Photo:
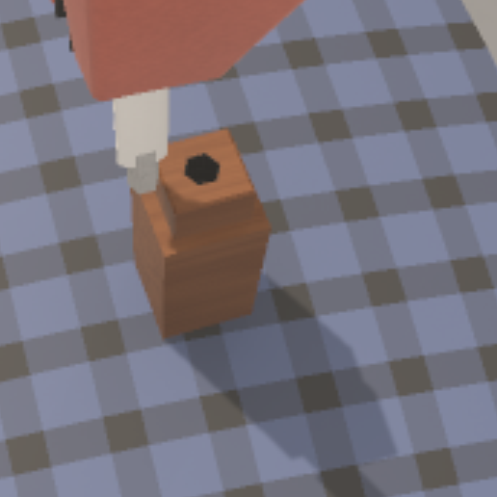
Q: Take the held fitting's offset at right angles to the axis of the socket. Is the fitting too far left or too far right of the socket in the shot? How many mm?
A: Left, 7.3 mm

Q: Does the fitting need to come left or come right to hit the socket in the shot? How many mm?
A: Right, 7.3 mm

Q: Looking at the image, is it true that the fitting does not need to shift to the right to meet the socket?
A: No

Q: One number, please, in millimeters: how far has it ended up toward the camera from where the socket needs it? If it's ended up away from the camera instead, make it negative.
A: +2.3 mm
